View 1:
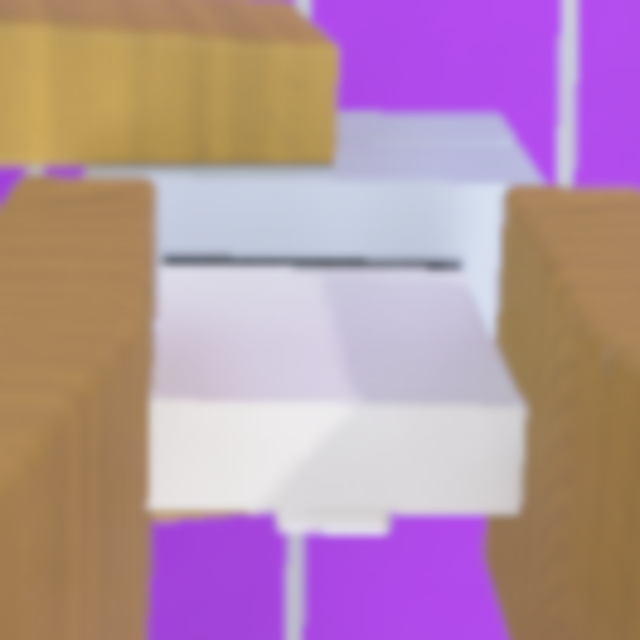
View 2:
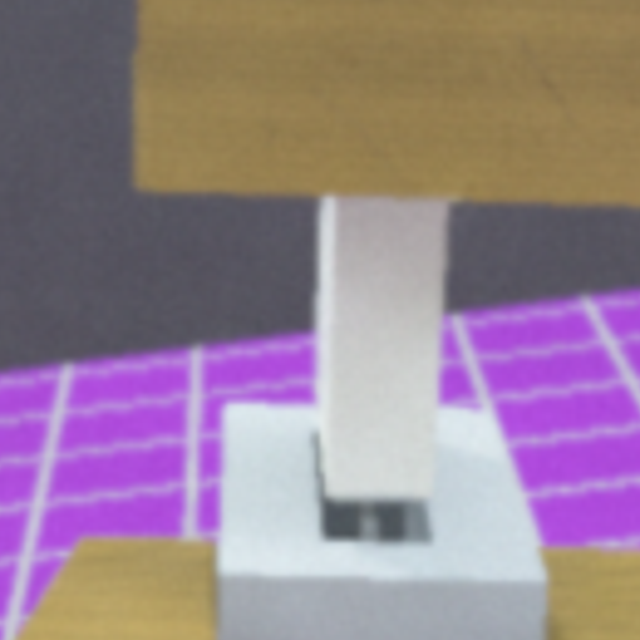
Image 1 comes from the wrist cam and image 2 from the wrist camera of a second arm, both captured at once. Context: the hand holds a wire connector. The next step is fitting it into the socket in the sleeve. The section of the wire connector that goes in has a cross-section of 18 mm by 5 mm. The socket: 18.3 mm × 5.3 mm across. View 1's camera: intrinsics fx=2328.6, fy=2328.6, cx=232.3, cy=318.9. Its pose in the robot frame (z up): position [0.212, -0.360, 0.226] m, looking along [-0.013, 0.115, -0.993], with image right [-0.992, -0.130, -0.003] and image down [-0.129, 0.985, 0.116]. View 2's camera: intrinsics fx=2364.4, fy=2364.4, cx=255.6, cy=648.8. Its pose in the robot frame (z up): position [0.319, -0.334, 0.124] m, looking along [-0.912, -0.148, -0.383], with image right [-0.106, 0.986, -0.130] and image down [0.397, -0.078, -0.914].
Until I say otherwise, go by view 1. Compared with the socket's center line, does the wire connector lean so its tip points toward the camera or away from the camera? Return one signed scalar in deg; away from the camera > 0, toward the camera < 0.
0
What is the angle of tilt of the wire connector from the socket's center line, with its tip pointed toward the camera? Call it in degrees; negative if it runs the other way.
0
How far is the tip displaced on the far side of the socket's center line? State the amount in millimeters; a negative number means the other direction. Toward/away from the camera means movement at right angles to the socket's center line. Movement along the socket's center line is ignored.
-0.1
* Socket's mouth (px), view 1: (311, 299)
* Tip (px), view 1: (310, 307)
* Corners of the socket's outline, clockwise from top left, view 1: (161, 254), (463, 259), (459, 343), (160, 338)
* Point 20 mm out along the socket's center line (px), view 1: (327, 398)
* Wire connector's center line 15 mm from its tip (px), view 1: (323, 379)
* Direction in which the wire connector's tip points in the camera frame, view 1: [-0.01, -0.26, 0.97]
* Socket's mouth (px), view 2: (369, 483)
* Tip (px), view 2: (370, 445)
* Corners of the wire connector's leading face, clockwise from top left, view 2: (315, 396), (409, 397), (433, 502), (325, 500)
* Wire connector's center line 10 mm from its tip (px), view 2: (377, 247)
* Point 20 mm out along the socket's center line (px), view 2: (387, 79)
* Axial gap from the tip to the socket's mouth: 2.0 mm
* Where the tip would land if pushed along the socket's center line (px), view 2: (368, 483)
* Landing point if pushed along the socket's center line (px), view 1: (309, 298)
